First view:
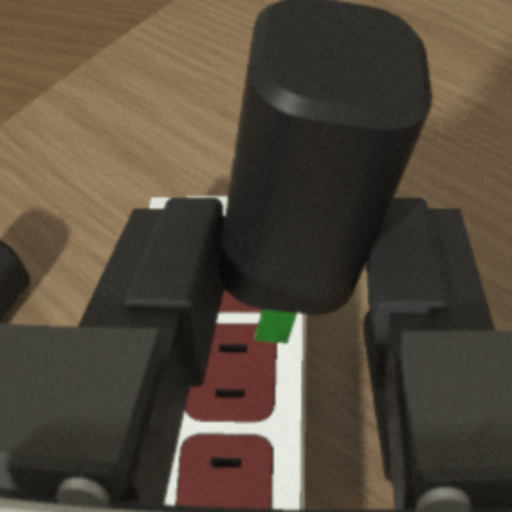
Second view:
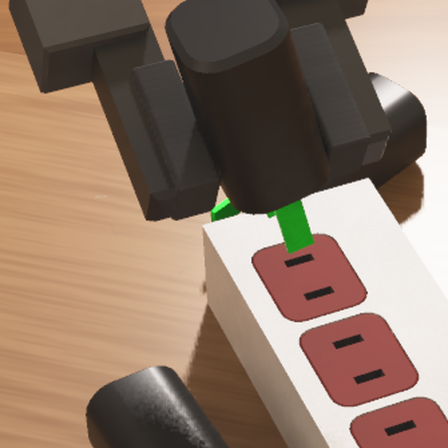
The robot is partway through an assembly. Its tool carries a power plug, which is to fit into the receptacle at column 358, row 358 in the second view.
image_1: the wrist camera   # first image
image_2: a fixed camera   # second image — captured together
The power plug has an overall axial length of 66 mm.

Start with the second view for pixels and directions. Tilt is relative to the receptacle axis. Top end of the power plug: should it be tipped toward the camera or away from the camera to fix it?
away

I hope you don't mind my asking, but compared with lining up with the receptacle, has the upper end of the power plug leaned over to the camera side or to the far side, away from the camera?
Camera side

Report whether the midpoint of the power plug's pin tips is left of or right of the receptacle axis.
left

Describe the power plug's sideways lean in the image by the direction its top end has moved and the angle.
Left, 11°

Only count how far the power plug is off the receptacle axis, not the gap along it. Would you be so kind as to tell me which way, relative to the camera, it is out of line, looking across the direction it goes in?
Away from the camera

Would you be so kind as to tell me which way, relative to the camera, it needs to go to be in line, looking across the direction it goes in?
Toward the camera

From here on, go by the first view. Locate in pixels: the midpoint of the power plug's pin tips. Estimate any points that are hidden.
[272, 311]

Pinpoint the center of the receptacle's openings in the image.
[231, 370]

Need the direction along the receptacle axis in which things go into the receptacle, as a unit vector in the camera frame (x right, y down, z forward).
[0.00, 0.60, 0.80]

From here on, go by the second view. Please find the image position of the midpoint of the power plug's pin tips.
[290, 229]

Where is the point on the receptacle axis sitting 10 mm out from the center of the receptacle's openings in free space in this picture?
[358, 329]

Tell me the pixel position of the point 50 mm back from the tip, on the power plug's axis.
[241, 74]

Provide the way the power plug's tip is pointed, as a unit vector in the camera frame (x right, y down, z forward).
[0.11, 0.62, 0.77]

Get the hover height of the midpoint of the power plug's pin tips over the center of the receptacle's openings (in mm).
41 mm

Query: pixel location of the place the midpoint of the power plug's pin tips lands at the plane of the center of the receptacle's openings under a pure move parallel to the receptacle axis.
[294, 355]

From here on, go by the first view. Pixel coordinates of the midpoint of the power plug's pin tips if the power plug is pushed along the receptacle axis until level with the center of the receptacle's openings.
[285, 397]

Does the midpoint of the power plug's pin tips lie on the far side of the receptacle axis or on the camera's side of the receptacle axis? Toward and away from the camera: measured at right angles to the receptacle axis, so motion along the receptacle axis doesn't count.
camera's side

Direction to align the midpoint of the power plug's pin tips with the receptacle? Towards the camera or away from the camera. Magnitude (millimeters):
away, 10 mm
